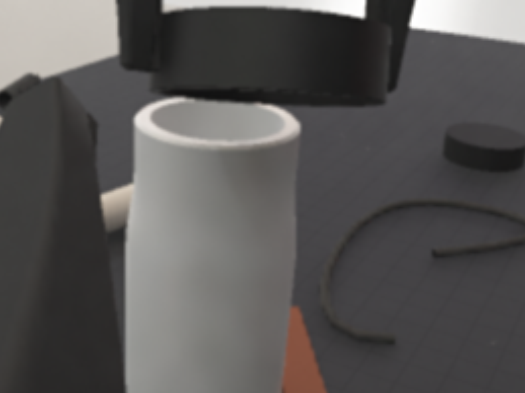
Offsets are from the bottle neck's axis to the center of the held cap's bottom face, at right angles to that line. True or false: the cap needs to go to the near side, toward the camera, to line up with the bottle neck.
False

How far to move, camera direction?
47.3 mm away from the camera.

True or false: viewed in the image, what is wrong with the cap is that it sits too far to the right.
True

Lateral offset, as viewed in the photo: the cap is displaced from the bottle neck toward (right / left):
Right

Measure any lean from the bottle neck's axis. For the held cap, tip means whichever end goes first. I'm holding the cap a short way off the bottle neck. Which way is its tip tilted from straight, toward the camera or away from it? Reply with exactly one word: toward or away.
toward

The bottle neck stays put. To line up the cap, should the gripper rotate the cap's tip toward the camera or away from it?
Rotate the tip 19° away from the camera.
